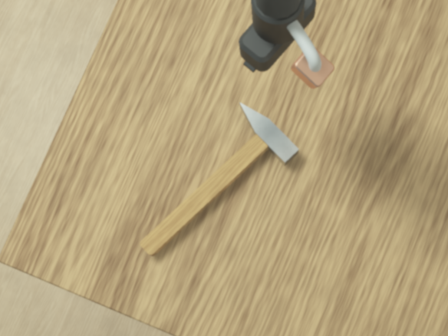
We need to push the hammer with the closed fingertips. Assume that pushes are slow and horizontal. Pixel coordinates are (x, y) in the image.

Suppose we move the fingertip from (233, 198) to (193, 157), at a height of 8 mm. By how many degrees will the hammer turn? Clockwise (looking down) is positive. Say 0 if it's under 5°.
39
